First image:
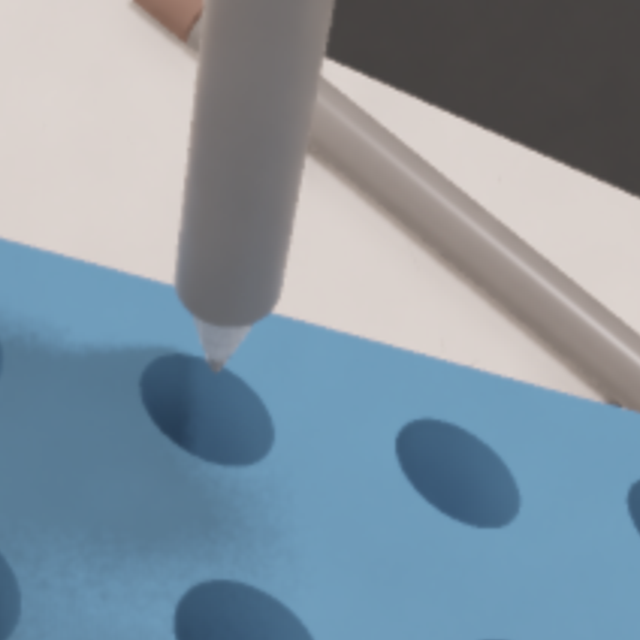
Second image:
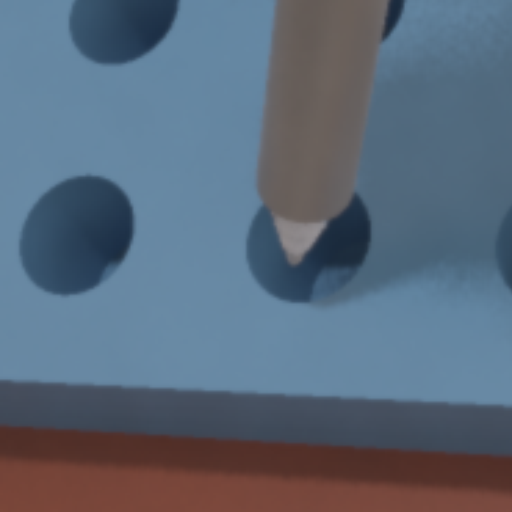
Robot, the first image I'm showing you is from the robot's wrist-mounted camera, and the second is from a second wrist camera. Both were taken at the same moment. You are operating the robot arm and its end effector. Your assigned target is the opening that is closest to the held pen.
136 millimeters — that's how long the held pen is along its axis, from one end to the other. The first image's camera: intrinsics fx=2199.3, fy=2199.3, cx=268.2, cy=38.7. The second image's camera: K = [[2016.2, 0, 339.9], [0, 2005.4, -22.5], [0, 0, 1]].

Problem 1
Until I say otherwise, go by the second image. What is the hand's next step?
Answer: Tilt the held pen's rear end 25° left and 11° down in the image, pivoting on its leading end. Shift the held pen 3 mm up in the image. Then push it straight in.
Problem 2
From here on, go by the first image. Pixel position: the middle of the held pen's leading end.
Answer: (215, 367)
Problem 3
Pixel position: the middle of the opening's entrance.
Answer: (207, 409)
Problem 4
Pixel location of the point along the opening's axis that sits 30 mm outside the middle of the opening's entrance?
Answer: (346, 193)
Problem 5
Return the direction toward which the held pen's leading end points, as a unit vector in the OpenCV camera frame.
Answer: [-0.09, 0.64, 0.77]
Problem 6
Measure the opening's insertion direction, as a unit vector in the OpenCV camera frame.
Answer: [-0.45, 0.76, 0.47]
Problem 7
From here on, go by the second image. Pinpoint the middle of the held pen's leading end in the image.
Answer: (293, 261)
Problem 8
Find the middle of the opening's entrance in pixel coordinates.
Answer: (308, 239)
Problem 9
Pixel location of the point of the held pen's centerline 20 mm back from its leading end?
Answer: (308, 160)
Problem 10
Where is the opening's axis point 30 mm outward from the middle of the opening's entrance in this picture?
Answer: (202, 137)
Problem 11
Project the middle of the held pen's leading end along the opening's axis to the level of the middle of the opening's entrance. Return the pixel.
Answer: (301, 268)
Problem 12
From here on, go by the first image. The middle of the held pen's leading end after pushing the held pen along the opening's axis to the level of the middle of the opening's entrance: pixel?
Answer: (205, 384)
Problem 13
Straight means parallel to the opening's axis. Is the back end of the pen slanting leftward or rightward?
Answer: It slants leftward.
